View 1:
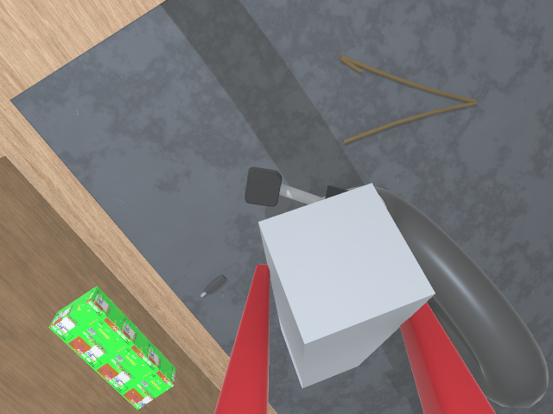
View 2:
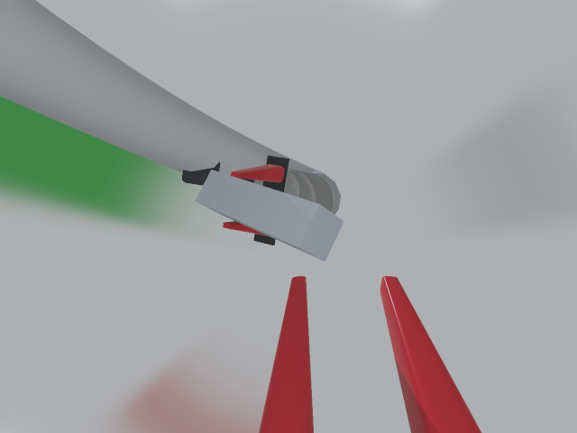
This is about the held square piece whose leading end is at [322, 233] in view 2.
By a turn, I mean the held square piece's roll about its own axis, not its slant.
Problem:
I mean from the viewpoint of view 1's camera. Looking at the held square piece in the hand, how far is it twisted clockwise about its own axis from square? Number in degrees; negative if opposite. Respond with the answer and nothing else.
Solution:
-20
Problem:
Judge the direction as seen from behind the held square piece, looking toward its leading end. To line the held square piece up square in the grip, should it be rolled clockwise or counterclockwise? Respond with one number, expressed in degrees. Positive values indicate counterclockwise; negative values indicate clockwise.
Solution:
-20
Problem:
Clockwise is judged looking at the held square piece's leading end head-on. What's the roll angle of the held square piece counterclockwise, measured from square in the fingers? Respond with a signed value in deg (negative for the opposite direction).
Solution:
-20
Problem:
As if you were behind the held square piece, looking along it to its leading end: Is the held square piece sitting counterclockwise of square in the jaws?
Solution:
yes
